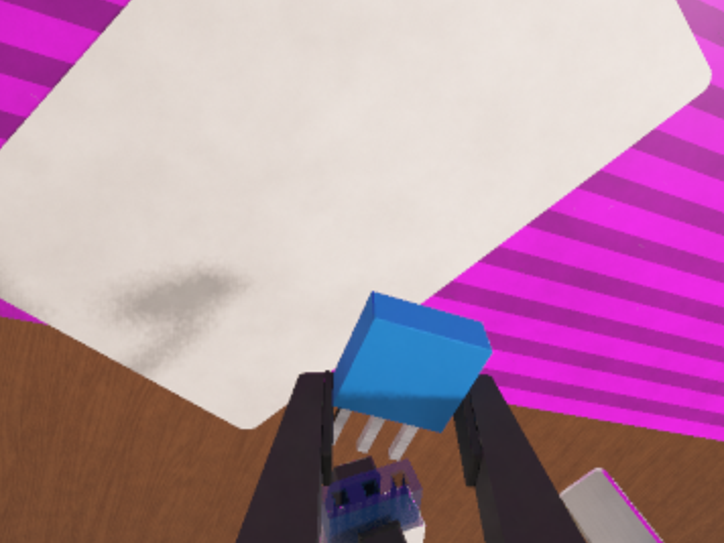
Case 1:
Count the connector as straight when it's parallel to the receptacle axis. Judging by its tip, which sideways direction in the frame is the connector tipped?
Left

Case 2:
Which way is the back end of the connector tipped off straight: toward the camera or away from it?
The back end is tipped away from the camera.

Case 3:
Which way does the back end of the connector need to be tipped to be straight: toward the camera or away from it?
The back end needs to be tipped toward the camera.

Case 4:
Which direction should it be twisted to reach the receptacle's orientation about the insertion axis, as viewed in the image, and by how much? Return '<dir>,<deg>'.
counterclockwise,19.1

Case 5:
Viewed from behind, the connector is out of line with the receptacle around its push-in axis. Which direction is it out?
Clockwise

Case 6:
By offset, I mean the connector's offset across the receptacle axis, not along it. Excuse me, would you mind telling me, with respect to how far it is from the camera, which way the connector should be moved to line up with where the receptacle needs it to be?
Farther from the camera

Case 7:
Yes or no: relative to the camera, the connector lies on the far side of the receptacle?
No

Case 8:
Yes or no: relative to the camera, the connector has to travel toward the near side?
No

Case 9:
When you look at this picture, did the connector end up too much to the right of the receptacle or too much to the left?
left

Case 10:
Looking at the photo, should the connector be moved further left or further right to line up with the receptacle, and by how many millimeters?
Further right, 3 mm

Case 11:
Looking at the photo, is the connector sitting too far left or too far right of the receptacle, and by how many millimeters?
Too far left, 3 mm
